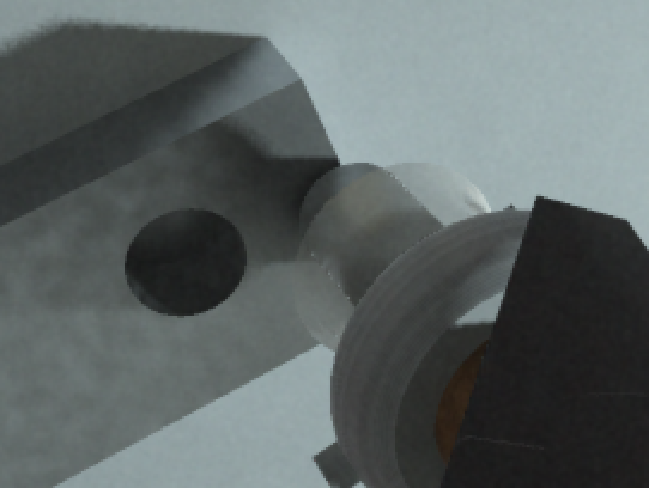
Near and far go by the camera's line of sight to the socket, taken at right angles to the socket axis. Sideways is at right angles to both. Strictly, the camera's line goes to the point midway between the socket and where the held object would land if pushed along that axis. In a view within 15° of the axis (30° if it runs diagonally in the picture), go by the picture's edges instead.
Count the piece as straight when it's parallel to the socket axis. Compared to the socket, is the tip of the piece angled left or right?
Left.
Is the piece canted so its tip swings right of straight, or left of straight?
Left
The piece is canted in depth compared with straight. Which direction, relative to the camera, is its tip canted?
Toward the camera
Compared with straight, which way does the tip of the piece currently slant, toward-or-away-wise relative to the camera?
Toward the camera
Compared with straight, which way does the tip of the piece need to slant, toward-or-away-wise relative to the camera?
Away from the camera
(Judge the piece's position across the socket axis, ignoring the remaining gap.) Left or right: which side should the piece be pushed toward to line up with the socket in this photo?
left
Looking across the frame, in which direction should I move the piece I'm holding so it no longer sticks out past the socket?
To the left.
